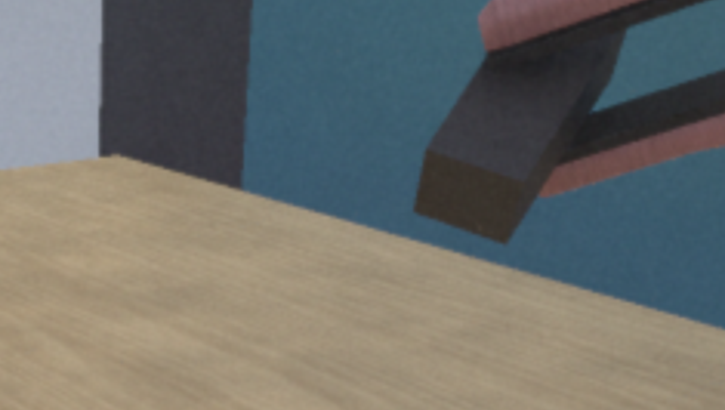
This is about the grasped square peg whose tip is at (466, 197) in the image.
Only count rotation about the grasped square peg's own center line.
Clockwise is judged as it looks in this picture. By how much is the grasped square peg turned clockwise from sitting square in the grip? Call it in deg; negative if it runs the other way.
22
